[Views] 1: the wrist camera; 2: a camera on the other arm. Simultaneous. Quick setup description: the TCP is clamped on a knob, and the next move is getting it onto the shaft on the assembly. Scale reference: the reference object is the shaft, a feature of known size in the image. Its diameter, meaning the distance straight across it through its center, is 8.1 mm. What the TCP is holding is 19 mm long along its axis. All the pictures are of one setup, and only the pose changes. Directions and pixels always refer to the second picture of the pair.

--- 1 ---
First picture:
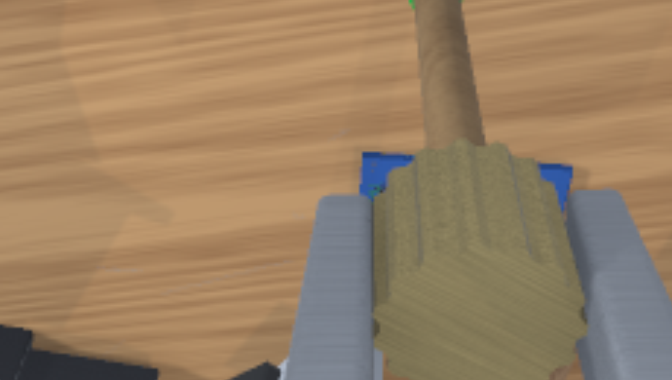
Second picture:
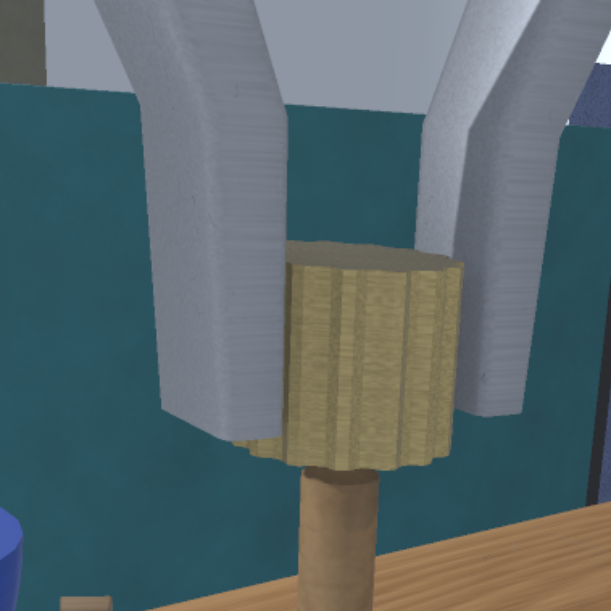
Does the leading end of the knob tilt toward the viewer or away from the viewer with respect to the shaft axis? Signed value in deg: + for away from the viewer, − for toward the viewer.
0

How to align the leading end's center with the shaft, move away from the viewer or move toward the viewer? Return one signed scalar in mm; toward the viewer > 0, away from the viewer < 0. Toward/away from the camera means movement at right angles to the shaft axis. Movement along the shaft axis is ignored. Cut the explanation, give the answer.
0

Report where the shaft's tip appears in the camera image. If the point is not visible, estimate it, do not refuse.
(340, 462)

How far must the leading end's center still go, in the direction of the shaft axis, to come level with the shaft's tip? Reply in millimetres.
2 mm

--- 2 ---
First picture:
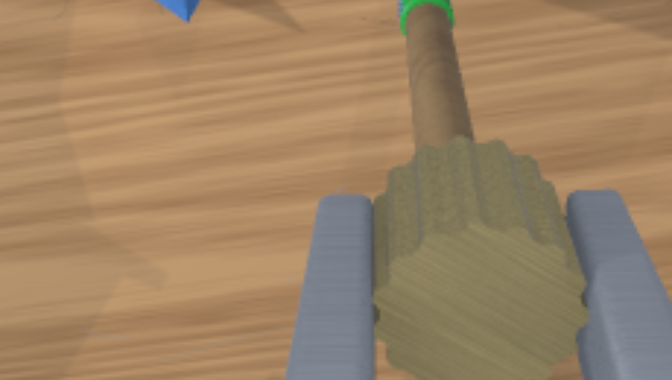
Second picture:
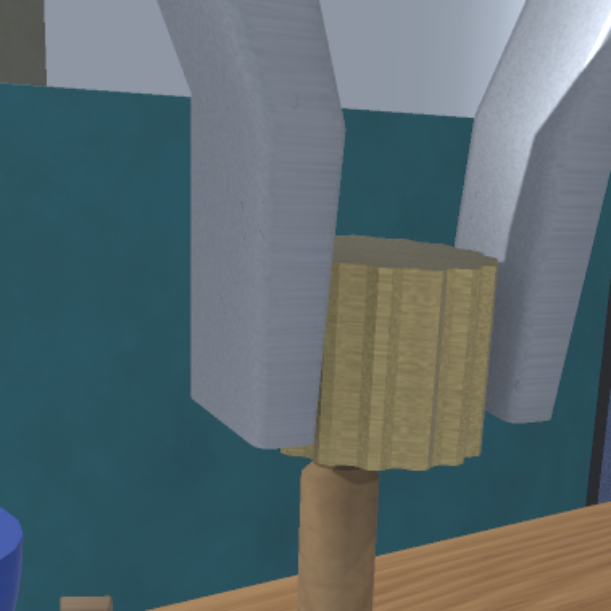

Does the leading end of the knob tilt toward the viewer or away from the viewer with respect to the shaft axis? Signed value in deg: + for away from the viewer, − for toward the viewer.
1

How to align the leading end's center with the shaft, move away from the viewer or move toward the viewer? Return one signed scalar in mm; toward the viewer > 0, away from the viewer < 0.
-2

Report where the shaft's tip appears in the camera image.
(340, 462)

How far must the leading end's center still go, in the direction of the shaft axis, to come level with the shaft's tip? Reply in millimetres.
3 mm
